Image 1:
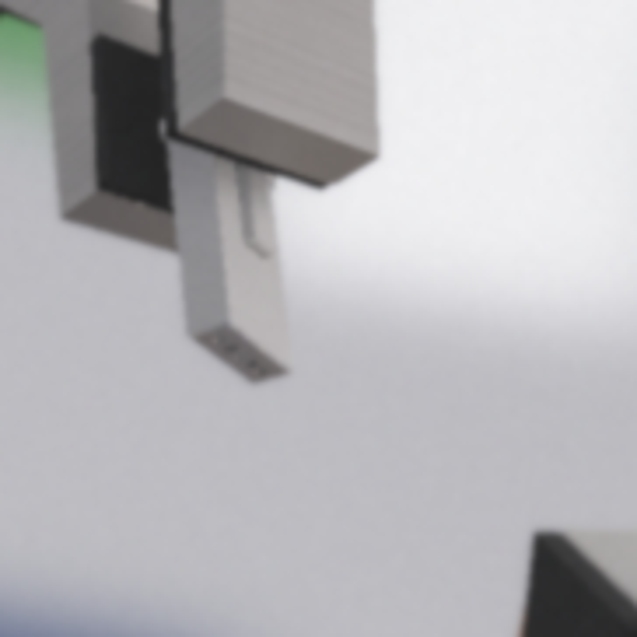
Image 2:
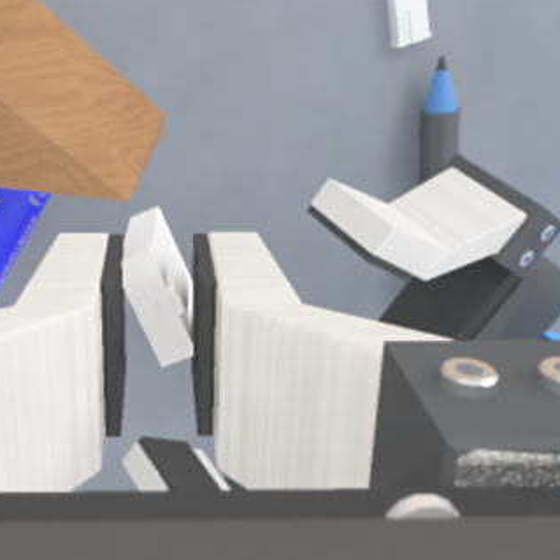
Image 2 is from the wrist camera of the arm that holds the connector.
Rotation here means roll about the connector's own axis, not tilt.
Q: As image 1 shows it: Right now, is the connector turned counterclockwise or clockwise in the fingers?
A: clockwise
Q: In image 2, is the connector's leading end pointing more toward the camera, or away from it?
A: away
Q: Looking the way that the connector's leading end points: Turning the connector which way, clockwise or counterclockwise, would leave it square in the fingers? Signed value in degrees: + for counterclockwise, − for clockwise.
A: -23
